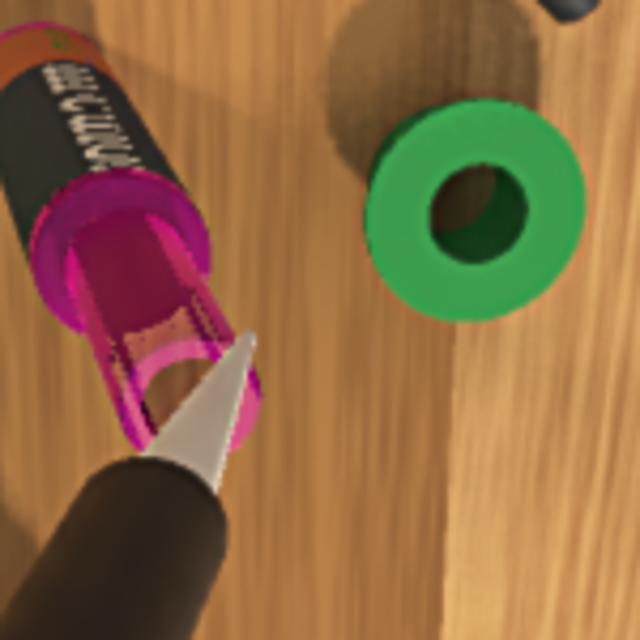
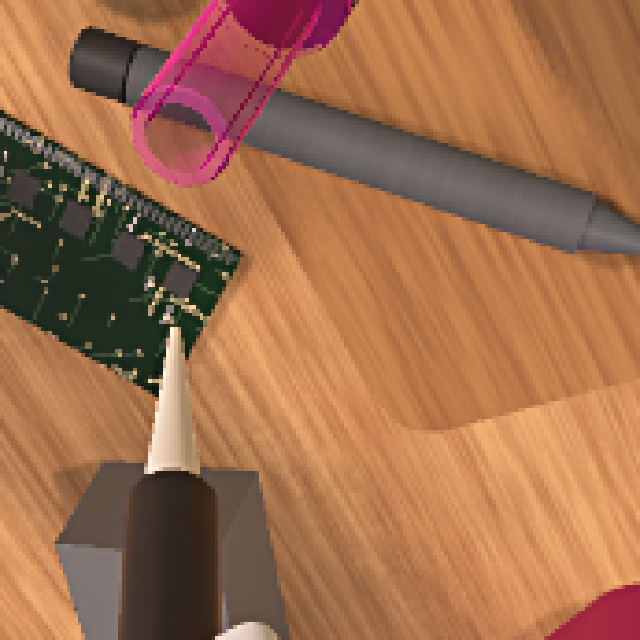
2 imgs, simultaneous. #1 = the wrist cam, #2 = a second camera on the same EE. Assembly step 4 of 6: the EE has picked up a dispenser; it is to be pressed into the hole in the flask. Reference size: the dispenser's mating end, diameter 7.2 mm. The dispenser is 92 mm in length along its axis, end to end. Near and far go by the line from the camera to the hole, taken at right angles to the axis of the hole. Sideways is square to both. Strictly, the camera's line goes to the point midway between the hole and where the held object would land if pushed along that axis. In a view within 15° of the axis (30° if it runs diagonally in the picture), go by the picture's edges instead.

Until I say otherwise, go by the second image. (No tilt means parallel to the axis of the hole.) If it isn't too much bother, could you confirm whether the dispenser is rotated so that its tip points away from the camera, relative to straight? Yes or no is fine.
Yes
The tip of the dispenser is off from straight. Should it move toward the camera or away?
toward
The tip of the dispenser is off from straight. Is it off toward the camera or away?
away
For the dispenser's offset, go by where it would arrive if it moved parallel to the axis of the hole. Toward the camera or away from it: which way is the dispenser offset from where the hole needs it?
Away
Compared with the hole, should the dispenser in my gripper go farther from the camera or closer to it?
It should go closer to the camera.
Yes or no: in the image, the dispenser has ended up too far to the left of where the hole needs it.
No
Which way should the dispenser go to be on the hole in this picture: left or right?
left
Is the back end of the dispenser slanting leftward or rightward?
It slants rightward.
